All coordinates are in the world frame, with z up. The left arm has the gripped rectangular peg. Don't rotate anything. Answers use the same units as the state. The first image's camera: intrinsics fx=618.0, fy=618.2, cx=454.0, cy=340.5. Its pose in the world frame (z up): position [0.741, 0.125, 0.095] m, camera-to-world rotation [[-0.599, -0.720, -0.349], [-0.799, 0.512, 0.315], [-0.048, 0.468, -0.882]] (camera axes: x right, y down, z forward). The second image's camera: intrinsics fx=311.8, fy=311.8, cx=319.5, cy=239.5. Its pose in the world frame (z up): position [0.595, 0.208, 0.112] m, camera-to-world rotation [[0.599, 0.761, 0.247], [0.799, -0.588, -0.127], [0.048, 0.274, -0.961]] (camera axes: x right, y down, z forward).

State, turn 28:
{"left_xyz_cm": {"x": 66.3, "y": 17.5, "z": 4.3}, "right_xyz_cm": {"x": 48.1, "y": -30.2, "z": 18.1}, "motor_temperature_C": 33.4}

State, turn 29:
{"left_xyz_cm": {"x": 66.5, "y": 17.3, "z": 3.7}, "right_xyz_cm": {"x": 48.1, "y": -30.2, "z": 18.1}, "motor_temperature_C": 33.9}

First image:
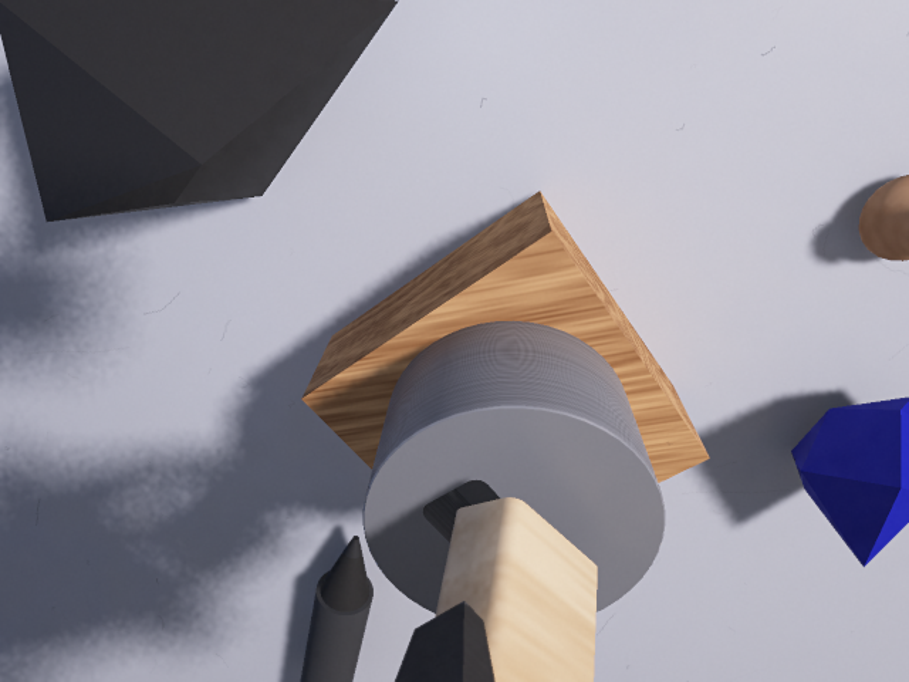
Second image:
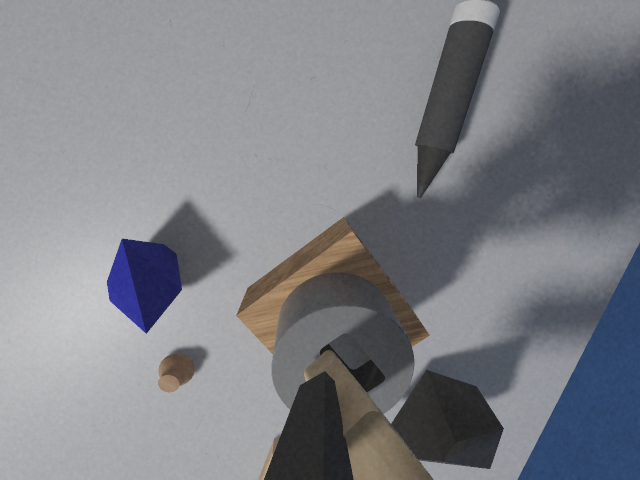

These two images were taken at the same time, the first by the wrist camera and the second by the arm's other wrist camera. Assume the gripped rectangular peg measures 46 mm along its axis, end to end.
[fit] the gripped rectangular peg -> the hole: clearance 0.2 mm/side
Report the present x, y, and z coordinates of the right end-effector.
{"x": 48.1, "y": -30.2, "z": 18.1}
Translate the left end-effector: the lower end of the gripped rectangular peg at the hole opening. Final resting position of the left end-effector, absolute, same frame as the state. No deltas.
{"x": 66.5, "y": 18.1, "z": 3.2}
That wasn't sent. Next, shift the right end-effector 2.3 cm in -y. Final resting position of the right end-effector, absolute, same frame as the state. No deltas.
{"x": 48.1, "y": -32.5, "z": 18.1}
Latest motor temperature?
33.9 C
